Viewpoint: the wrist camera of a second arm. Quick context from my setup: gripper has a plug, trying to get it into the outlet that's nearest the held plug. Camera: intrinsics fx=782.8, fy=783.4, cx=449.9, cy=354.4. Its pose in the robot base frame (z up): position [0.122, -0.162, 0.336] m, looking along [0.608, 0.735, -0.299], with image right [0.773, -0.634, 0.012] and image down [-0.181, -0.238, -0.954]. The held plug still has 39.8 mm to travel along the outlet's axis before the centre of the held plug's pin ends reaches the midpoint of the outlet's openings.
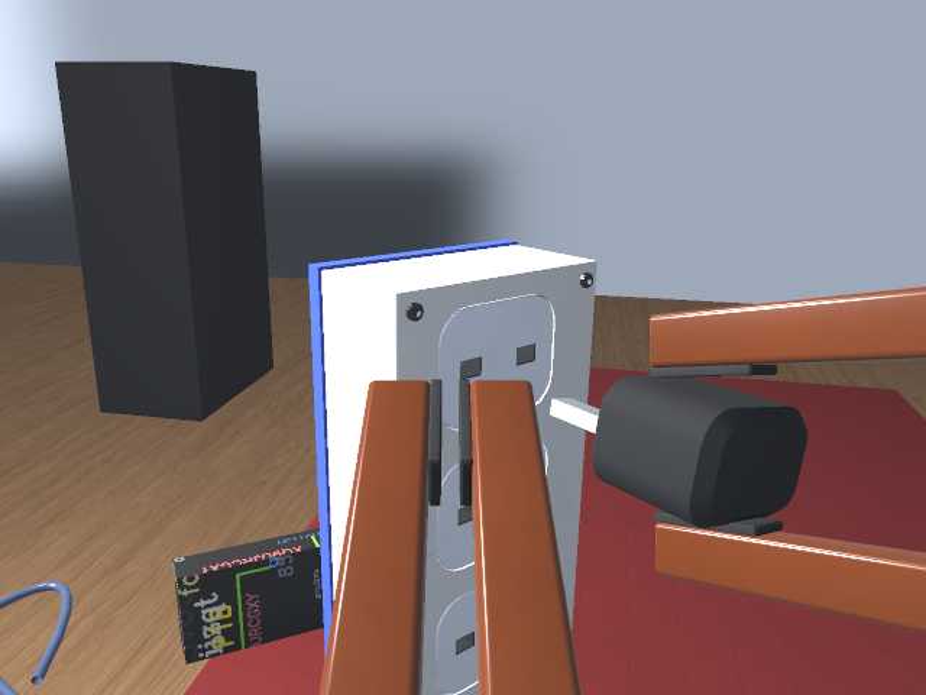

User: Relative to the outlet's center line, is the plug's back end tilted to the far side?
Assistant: no
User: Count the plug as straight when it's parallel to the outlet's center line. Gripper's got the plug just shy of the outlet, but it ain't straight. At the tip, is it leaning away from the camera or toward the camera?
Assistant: Away
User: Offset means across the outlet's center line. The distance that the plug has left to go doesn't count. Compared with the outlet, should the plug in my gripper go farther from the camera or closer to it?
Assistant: It should go farther from the camera.
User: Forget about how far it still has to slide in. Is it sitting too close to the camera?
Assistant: Yes
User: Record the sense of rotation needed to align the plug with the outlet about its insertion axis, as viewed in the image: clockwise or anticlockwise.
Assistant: anticlockwise
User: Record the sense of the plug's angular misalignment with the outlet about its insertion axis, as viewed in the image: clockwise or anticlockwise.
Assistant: clockwise
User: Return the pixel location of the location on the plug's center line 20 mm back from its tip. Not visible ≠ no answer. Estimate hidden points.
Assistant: (651, 428)
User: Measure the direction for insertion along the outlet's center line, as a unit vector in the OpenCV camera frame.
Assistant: [-0.63, -0.24, 0.74]
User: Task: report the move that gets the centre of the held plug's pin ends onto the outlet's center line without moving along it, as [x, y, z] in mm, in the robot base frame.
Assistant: [5.5, 0.0, 0.4]
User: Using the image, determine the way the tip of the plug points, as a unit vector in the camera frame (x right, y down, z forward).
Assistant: [-0.58, -0.22, 0.78]
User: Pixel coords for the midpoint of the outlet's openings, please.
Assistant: (499, 361)
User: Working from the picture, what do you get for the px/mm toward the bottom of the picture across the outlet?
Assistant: 3.4
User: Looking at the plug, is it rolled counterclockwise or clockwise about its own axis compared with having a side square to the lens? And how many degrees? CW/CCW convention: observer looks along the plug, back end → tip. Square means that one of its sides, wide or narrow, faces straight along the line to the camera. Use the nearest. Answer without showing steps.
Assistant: 15 deg counterclockwise
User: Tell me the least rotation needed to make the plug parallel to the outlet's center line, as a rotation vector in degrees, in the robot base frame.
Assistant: [2, 0, 4]
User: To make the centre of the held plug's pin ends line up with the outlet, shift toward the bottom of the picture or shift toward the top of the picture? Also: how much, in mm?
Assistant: 2.7 mm up
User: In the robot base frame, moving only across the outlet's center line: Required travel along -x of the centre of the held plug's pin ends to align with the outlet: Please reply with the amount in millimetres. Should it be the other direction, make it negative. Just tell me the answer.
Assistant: -5.5
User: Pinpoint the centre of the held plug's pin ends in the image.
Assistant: (590, 405)
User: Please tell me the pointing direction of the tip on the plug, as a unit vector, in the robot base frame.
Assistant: [0.07, 1.00, -0.03]
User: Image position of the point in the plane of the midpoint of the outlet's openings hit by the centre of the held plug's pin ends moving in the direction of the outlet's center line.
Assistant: (485, 366)
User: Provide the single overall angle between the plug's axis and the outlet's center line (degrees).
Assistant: 4
